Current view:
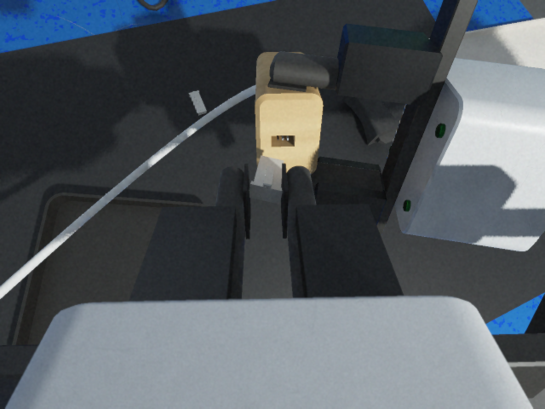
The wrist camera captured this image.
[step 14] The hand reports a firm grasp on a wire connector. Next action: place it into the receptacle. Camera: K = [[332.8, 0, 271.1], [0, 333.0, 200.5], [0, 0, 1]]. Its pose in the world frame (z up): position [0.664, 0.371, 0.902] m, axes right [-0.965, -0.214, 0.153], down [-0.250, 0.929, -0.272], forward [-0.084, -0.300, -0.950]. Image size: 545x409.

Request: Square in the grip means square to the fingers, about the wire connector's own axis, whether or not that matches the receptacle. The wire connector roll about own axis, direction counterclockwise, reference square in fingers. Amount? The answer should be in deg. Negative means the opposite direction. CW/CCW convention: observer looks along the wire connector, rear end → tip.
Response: -12

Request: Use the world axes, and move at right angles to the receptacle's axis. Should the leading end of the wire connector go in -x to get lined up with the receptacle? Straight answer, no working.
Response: yes

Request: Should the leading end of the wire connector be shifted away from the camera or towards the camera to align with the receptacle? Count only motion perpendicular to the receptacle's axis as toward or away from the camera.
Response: towards

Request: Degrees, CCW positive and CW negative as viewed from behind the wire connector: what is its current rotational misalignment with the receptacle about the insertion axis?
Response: -12°

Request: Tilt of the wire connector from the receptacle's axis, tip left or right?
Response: right

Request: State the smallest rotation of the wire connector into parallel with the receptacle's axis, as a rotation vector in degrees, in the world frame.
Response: [-6, -5, 6]

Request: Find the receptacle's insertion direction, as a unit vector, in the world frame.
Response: [0.11, -0.82, -0.57]

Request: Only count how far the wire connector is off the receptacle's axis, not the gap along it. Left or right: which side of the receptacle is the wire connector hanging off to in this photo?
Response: left

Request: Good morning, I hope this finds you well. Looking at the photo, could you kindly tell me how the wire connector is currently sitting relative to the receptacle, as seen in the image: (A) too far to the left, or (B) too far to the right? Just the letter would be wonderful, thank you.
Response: A

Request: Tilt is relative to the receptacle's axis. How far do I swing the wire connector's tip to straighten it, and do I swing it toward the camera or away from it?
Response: 9°, toward the camera

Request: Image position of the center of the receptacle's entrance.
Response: x=283, y=141

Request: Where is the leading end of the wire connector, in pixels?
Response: x=271, y=162

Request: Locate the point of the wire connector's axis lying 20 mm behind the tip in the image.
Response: x=266, y=188

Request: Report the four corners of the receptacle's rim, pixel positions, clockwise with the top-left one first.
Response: x=271, y=135, x=295, y=135, x=294, y=146, x=271, y=146

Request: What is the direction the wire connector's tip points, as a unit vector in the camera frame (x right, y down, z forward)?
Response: [0.08, -0.51, 0.85]

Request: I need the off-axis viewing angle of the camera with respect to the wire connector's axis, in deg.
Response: 25°

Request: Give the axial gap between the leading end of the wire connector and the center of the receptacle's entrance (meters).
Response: 0.0115 m

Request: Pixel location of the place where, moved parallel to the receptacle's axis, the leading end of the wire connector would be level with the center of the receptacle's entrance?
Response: x=270, y=147
